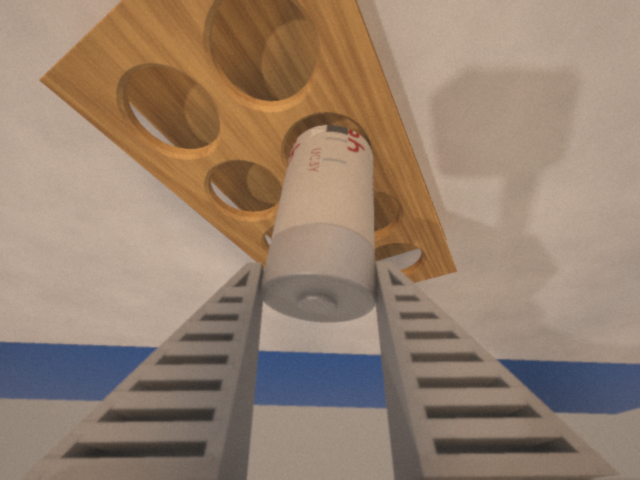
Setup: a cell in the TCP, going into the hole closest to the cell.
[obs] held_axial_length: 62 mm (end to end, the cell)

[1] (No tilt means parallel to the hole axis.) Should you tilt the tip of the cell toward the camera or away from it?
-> away

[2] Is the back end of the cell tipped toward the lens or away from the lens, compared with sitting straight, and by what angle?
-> Away from the lens, 5°

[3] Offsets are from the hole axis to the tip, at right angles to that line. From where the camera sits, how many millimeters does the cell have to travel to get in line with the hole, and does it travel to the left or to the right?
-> 2.1 mm, to the left

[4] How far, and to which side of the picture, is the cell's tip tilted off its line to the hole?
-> 5° to the right

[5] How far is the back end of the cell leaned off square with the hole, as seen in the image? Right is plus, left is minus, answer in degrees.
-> -5°

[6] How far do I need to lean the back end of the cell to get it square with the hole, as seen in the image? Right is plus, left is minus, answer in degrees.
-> 5°
